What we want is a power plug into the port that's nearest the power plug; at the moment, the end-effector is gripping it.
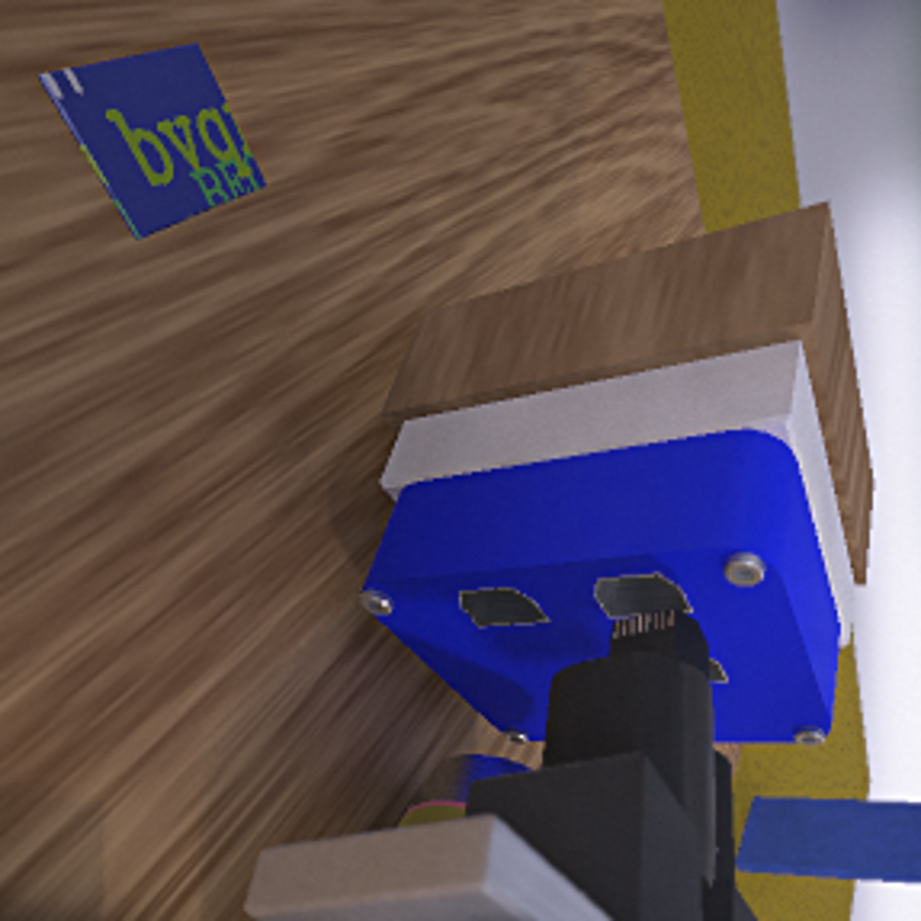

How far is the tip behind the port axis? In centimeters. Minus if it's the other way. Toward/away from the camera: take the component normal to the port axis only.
-0.40

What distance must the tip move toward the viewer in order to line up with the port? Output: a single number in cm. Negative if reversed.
-0.40

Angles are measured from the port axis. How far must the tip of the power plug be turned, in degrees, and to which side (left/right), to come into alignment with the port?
8 degrees, right

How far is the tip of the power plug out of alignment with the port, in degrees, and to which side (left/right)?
8 degrees, left

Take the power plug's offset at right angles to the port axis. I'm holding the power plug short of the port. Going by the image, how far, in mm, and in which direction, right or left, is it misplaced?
4.3 mm, right

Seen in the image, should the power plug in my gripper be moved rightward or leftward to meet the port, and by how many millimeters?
Leftward, 4.3 mm

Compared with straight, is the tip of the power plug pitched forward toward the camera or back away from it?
The tip is pitched back away from the camera.

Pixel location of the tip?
[654, 633]

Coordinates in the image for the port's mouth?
[639, 596]

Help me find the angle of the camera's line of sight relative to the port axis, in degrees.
56°

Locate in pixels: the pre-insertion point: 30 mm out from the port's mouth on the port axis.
[607, 738]

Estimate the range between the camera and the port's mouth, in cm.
15.4 cm

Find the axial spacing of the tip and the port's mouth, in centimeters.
0.98 cm

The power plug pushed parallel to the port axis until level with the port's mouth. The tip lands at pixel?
[664, 588]

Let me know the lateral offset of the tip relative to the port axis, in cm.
0.58 cm
